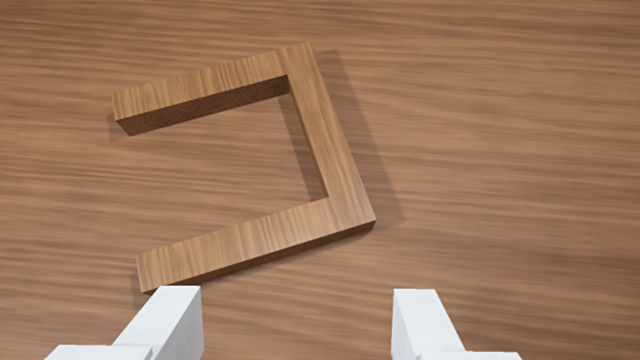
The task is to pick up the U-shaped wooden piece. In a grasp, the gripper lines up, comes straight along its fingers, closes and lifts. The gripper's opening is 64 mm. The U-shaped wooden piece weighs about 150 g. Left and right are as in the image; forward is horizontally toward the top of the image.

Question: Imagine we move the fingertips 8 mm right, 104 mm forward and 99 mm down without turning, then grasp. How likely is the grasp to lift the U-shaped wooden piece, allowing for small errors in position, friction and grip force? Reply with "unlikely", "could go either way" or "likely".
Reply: unlikely

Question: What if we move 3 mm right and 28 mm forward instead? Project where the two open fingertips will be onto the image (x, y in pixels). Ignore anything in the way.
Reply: (221, 234) and (396, 236)

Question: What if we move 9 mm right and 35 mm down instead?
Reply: (246, 322) and (400, 324)
